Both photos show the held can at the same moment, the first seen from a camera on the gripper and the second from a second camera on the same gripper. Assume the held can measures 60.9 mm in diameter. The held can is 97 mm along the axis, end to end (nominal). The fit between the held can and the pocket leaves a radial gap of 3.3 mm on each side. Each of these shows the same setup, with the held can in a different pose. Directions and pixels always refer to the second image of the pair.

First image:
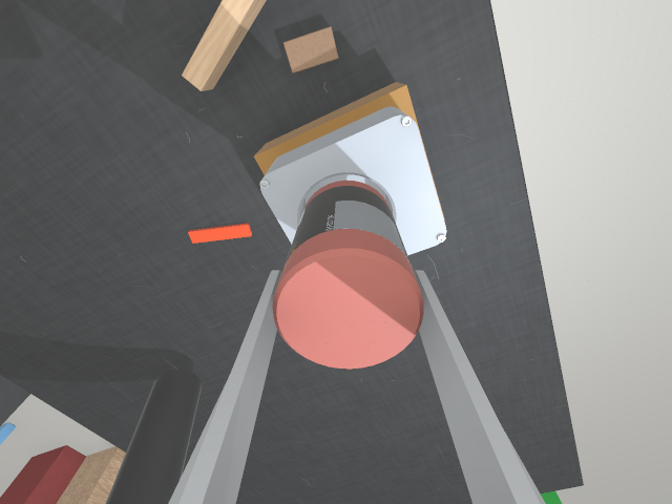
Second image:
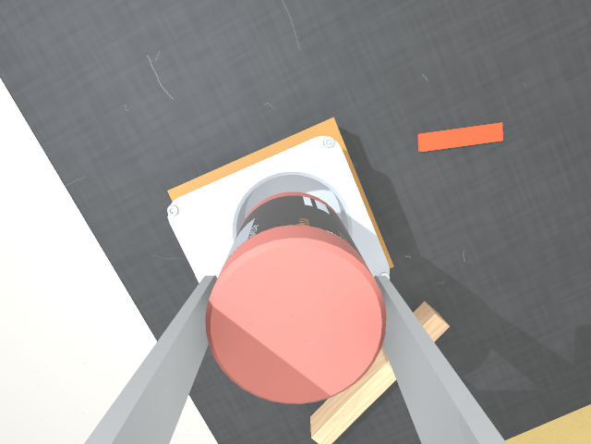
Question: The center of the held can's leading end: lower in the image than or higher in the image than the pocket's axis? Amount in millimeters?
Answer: lower, 4 mm

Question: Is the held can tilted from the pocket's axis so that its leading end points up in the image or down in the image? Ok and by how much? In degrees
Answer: up, 3 degrees

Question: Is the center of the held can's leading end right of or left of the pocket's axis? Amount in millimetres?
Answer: 0 mm

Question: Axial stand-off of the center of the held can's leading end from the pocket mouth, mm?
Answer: 14 mm

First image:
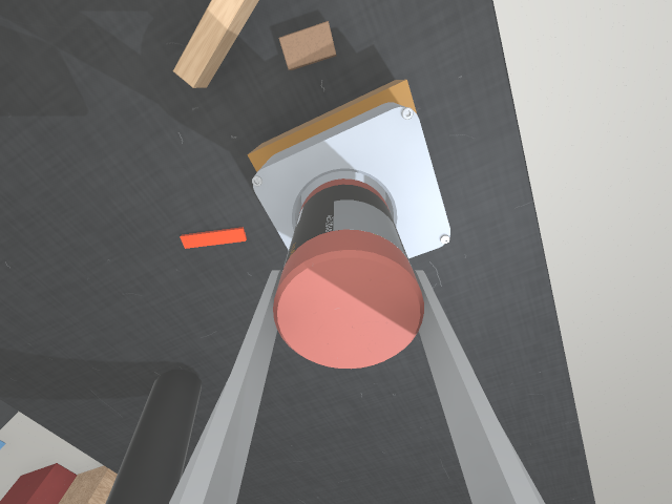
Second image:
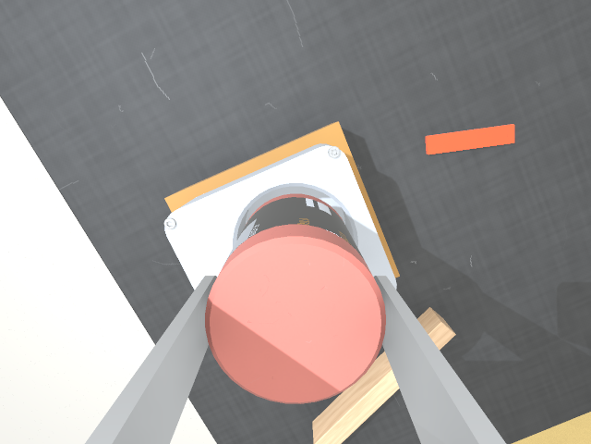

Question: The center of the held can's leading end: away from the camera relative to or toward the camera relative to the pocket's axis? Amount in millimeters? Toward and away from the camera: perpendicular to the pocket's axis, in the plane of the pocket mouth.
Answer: 0 mm

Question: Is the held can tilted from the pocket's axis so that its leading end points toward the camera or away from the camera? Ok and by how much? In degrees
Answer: 0 degrees

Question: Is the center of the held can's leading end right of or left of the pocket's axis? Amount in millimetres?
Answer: 0 mm

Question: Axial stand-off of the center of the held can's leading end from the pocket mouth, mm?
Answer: 2 mm

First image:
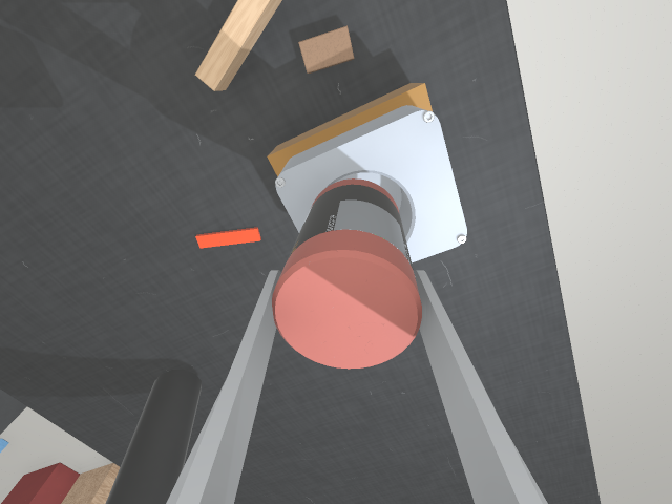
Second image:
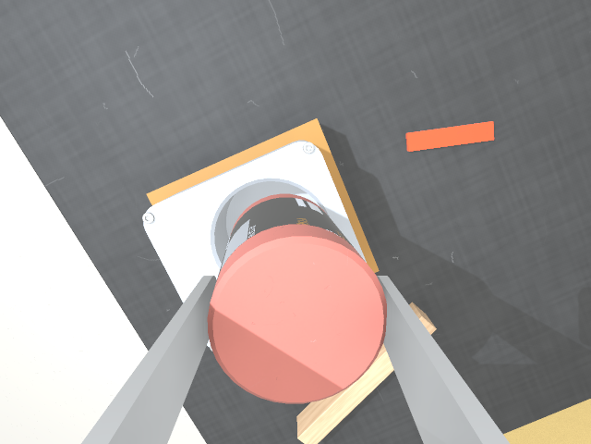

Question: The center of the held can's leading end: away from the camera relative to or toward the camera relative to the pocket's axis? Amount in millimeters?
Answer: away, 1 mm

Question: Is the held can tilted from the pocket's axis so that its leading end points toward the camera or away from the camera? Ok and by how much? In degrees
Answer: away, 1 degree

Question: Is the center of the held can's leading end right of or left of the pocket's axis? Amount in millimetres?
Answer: right, 7 mm

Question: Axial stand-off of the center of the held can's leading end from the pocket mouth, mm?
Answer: 7 mm
